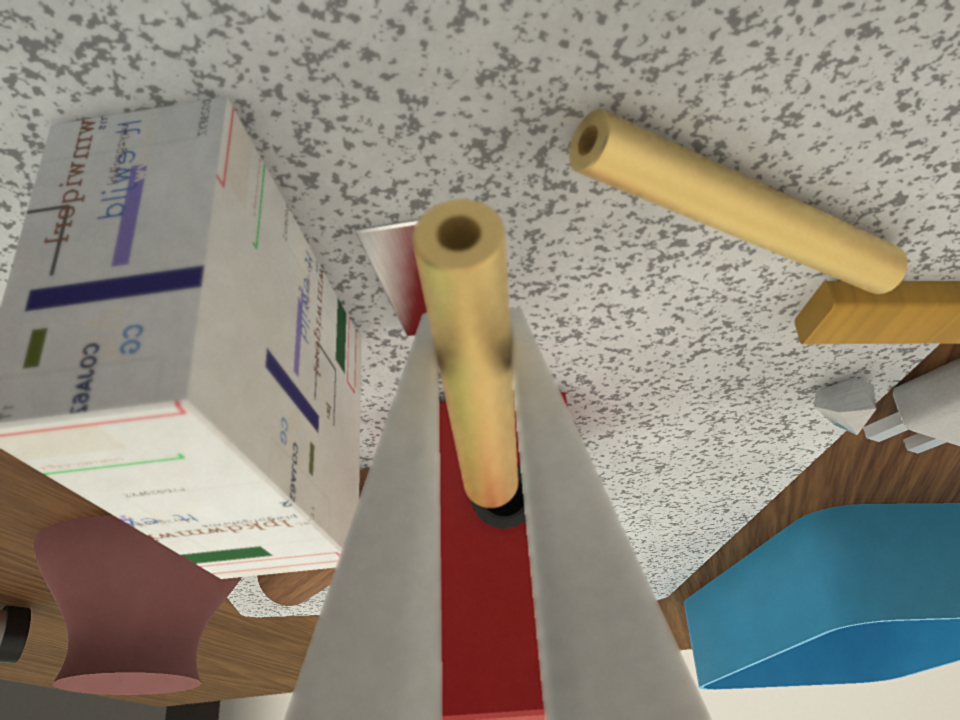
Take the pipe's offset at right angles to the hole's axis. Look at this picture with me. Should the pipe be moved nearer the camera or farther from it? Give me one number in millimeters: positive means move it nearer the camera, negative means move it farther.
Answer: -13 mm
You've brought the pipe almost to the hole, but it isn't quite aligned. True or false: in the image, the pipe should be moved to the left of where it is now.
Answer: False
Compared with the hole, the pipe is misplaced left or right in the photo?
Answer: Left
